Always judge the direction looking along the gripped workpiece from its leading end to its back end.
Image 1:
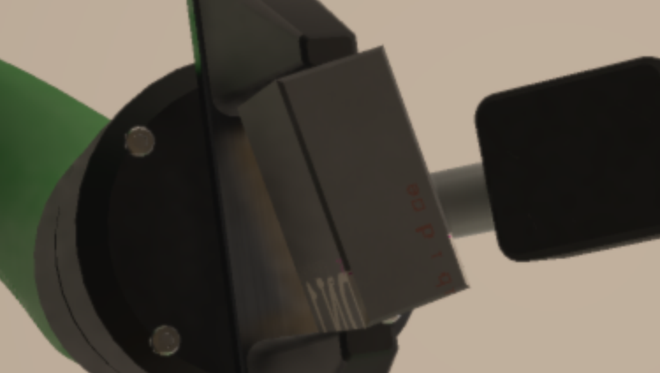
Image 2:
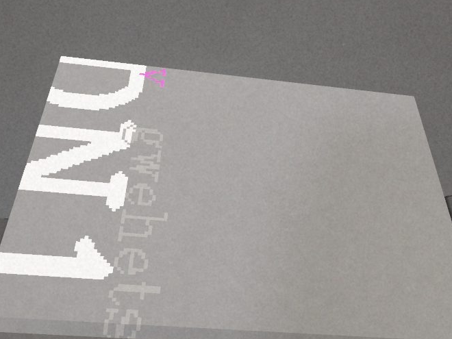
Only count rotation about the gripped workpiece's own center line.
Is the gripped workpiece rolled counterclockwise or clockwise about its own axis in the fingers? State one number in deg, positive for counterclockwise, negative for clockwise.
+13

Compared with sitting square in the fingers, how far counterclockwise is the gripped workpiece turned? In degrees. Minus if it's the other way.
+13
